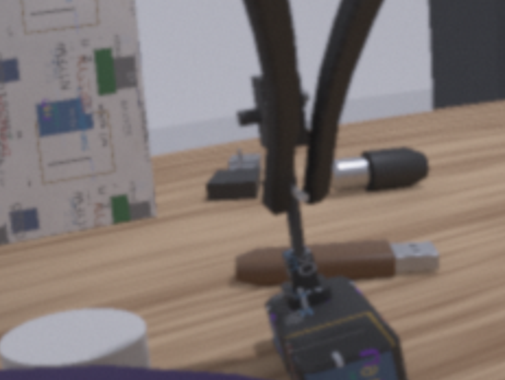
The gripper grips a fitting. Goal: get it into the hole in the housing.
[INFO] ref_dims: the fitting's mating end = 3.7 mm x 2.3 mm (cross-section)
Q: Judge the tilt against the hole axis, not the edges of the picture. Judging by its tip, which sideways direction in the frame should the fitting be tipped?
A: Right
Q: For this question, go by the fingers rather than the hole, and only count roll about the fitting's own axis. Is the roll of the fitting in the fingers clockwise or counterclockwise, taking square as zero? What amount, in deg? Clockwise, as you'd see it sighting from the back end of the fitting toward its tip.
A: Unclear from this view: somewhere between 44.0° clockwise and 12.0° counterclockwise. A closer look or another angle would help.
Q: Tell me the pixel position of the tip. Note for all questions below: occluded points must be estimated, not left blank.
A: (299, 254)
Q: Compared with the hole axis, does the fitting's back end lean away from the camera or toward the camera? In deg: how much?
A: Hard to tell from this view: somewhere between 18.0° toward and 11.0° away. A closer look or another angle would help.
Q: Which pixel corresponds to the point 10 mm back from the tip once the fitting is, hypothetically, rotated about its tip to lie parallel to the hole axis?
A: (287, 208)
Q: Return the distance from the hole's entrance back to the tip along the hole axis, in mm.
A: 0.2 mm
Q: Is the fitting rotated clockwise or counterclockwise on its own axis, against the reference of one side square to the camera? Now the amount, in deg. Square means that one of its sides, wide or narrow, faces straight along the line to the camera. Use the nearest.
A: Unclear from this view: somewhere between 3.0° counterclockwise and 59.0° counterclockwise. A closer look or another angle would help.
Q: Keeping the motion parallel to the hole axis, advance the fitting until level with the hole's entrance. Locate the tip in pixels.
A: (299, 256)
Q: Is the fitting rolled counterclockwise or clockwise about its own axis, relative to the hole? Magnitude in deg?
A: Hard to tell from this view: somewhere between 27.0° clockwise and 28.0° counterclockwise. I'd look again from closer, or from another side.
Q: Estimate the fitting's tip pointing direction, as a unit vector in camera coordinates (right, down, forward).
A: [0.14, 0.92, 0.37]
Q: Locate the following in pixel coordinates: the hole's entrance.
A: (296, 252)
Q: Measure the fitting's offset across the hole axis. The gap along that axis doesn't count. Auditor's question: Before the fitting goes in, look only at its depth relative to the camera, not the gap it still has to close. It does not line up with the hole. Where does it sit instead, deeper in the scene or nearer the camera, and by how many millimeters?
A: Nearer the camera, 3.0 mm
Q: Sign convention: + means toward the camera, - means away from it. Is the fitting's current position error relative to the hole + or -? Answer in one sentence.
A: The error is +.
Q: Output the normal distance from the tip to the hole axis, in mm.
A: 3.0 mm
